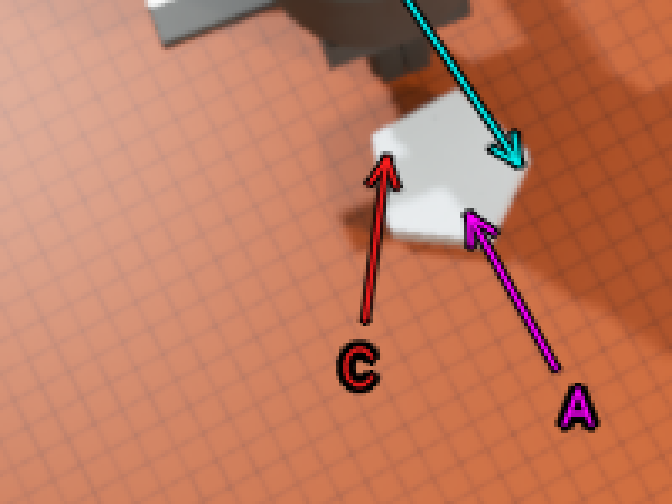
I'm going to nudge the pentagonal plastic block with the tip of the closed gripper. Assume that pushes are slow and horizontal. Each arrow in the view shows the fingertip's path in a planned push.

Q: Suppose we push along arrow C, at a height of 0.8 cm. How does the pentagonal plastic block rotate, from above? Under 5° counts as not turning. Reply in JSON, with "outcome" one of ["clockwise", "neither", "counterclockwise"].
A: {"outcome": "clockwise"}
